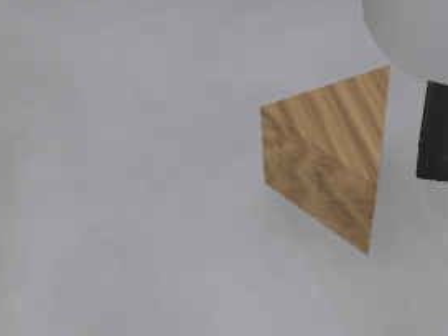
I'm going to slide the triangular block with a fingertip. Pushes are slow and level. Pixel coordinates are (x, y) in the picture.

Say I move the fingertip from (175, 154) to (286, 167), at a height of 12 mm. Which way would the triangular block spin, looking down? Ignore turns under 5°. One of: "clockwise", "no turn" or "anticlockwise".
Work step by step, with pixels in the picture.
In the picture, it goes mostly right.
The center of mass is at (339, 157). Projected to the push's height, it's at (338, 173).
The push's line passes through the center of mass.
Pushing right, through the center of mass, slides it with almost no turn.
Answer: no turn
